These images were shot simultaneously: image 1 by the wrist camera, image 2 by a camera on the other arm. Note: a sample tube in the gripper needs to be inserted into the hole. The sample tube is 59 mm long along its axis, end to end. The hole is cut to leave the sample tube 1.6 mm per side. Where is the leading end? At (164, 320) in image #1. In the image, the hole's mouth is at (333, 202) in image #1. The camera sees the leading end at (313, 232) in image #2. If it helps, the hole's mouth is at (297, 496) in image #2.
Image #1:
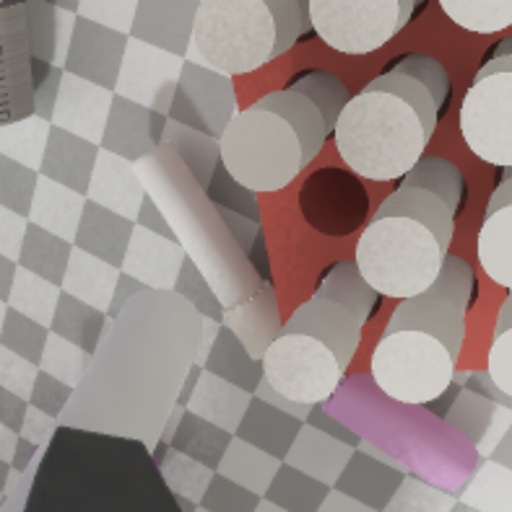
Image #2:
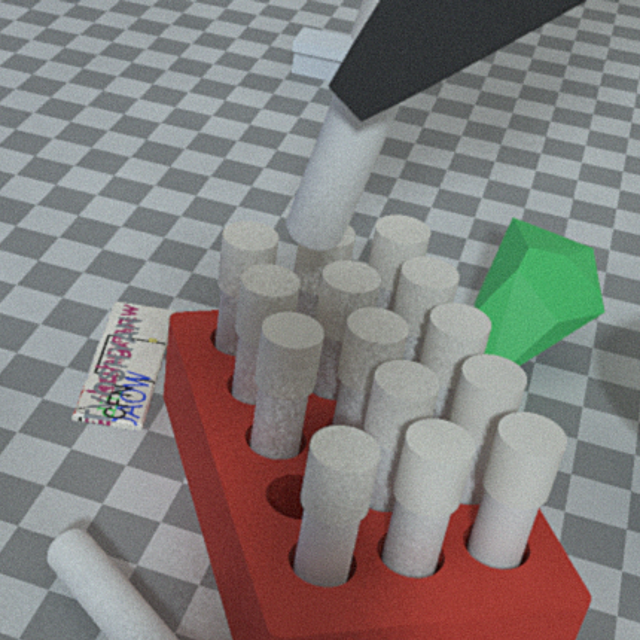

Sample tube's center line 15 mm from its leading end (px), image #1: (129, 388)
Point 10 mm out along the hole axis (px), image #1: (320, 218)
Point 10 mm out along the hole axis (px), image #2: (303, 464)
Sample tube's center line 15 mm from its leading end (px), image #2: (336, 174)
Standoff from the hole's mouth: 68 mm
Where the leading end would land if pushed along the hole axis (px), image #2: (273, 479)
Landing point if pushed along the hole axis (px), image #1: (309, 174)
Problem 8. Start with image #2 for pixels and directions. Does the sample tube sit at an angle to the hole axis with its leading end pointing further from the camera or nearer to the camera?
Further
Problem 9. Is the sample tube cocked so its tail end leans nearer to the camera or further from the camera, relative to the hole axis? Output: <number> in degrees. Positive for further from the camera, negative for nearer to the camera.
-6.5
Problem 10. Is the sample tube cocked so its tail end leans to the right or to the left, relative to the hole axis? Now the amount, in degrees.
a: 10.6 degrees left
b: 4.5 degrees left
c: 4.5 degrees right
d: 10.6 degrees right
d
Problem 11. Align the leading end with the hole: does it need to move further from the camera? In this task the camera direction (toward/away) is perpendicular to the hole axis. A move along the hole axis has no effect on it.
No
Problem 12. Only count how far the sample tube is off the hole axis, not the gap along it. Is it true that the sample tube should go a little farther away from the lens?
No
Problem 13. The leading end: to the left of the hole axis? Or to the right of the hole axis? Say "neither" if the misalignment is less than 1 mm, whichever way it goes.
Left
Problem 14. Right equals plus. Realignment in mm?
6 mm
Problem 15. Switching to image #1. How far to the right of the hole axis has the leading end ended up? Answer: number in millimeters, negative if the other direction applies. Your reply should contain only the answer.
-6
